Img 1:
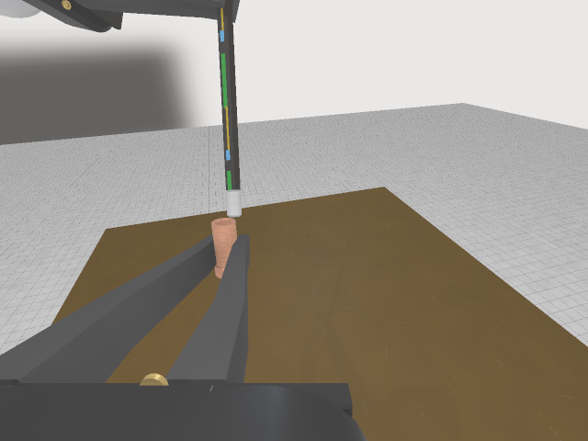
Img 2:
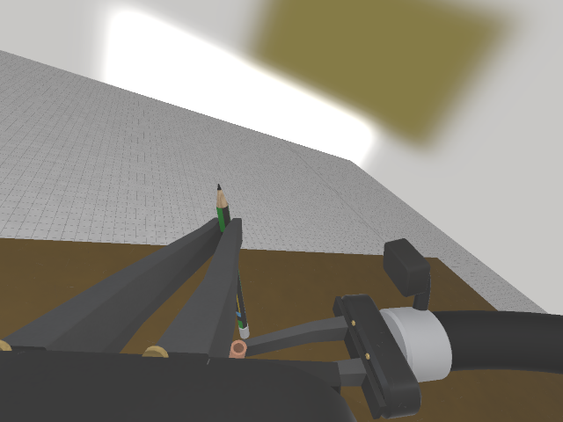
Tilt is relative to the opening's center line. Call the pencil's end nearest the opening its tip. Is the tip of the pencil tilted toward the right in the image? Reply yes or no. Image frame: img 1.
no
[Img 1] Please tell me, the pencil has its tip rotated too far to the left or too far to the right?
Too far to the left.
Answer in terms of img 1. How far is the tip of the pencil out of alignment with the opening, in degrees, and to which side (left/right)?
3 degrees, left
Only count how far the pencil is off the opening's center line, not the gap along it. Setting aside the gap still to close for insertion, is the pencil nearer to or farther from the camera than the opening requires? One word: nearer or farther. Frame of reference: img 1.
nearer
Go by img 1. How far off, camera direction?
7.0 mm too close to the camera.
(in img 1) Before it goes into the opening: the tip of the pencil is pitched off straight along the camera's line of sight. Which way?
Toward the lens
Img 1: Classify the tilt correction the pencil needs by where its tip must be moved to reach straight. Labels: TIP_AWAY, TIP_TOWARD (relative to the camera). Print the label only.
TIP_AWAY
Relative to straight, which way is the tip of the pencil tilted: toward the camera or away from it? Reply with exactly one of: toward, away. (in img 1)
toward
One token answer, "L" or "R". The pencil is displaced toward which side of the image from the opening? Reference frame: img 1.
R
